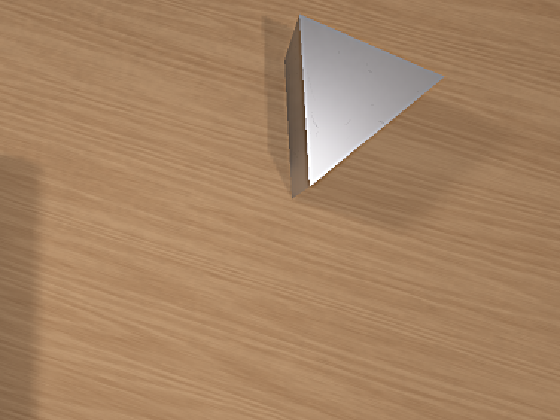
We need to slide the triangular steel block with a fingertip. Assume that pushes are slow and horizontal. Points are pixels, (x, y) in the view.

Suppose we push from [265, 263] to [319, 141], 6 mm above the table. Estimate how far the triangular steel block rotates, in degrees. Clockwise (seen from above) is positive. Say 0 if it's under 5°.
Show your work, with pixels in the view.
In the view, it goes mostly up.
The center of mass is at [337, 107]. Projected to the push's height, it's at [328, 118].
The push's line passes through the center of mass.
Pushing up, through the center of mass, slides it with almost no turn.
Answer: 0
